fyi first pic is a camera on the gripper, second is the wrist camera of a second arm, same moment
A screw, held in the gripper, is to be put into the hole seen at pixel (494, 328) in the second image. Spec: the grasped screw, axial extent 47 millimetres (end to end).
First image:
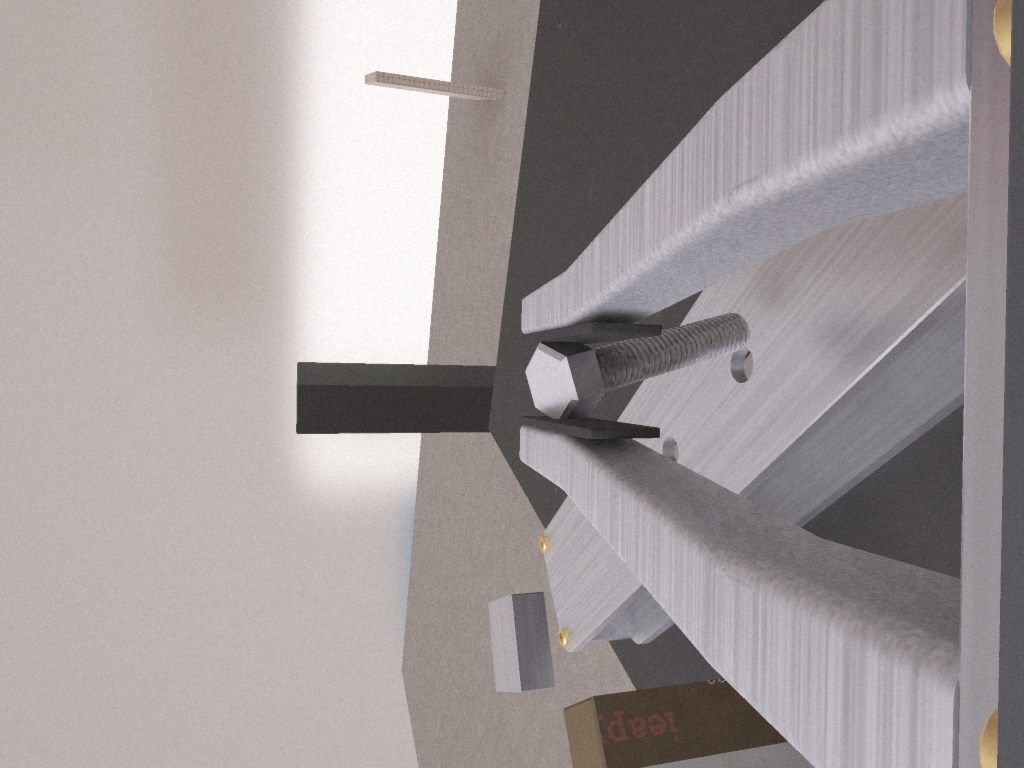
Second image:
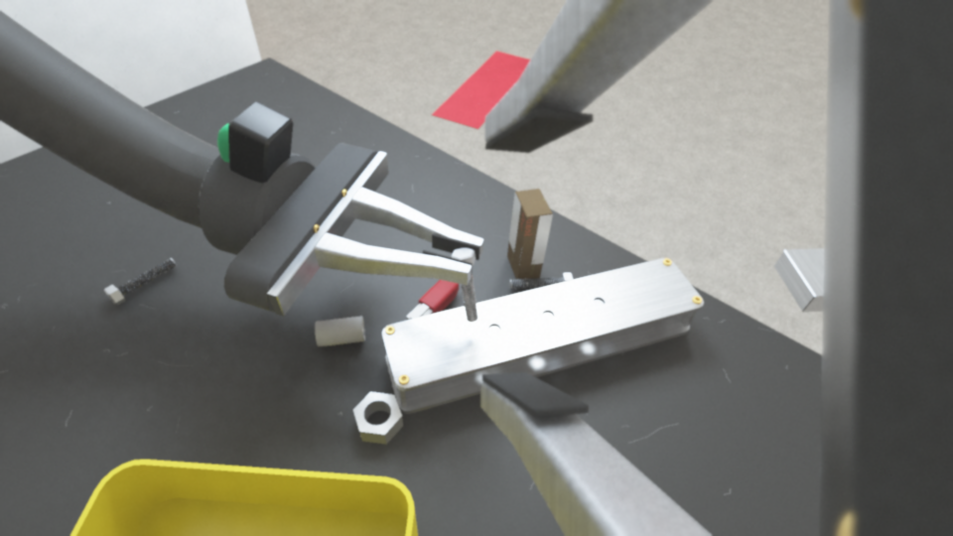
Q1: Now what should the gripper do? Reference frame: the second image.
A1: Tilt the screw's back end 11° right and 17° towards the camera, pivoting on its tip. Move the screw 14.6 mm right and 2.9 mm away from the camera. Then slide it straight in.
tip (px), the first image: (734, 331)
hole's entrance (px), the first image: (741, 364)
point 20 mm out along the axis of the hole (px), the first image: (662, 362)
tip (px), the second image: (472, 319)
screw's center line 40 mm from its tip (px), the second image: (464, 263)
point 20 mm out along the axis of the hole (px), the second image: (497, 309)
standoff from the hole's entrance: 11.6 mm
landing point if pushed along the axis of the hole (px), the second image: (471, 329)
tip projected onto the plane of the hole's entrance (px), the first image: (782, 333)

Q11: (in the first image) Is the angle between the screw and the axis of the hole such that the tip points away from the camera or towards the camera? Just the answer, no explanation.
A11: away

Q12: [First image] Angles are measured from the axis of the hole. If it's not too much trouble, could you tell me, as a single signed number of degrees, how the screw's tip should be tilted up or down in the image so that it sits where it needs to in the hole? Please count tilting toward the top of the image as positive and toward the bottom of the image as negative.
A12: -13°

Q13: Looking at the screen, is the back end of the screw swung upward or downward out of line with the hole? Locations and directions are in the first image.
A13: downward
